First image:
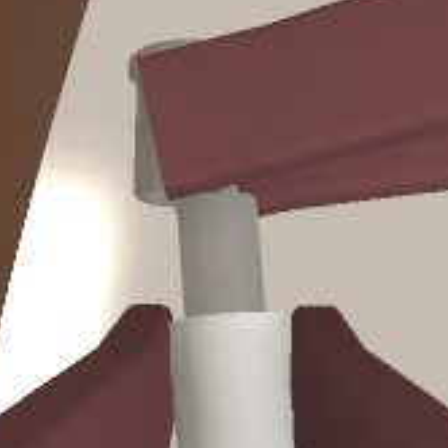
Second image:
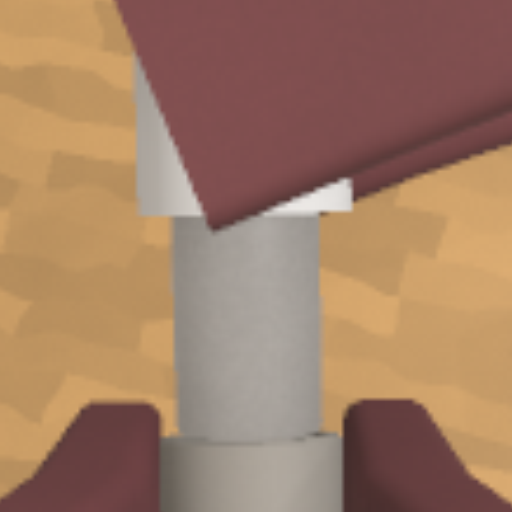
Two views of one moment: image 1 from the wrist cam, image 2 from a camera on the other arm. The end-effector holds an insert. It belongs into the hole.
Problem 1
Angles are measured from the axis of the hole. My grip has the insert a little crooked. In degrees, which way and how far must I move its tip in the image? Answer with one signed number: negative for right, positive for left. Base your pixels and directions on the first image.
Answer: -5°
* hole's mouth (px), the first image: (185, 197)
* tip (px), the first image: (216, 200)
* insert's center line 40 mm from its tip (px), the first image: (236, 446)
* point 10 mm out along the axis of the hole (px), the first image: (184, 257)
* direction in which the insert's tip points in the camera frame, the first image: [-0.08, -1.00, 0.03]
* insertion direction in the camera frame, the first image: [0.00, -1.00, 0.04]
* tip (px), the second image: (250, 431)
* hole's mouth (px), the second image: (250, 435)
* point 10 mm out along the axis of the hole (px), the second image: (247, 328)
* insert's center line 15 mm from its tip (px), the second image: (245, 264)
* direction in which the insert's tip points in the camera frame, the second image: [0.02, 0.98, 0.18]
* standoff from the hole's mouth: 0.7 mm
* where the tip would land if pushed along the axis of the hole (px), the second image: (250, 438)
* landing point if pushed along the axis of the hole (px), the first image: (216, 196)
